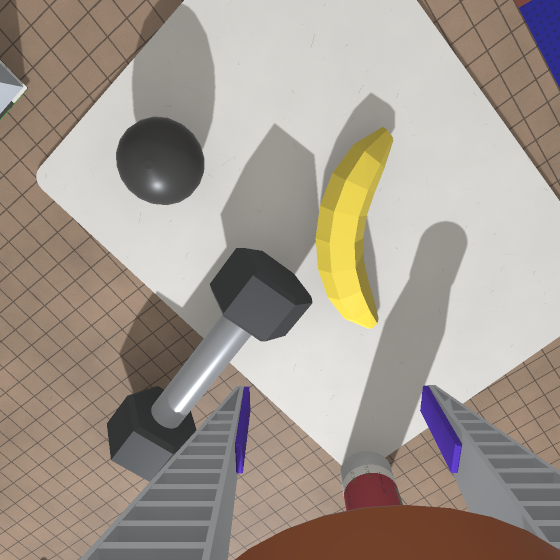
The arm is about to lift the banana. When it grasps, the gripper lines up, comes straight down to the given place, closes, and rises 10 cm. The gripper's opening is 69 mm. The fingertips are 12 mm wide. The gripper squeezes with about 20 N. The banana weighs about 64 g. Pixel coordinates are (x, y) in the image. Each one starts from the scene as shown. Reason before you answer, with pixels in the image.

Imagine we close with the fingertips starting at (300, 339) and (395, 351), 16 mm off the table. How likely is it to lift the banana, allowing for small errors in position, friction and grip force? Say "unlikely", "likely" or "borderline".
Way in: clear.
Between the pads: nothing. They close 12 mm to the side of it.
Answer: unlikely

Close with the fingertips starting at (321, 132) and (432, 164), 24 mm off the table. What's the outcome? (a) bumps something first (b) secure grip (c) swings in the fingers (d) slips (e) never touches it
Way in: clear.
Between the pads: nothing. They close 2 mm short of it.
Answer: e
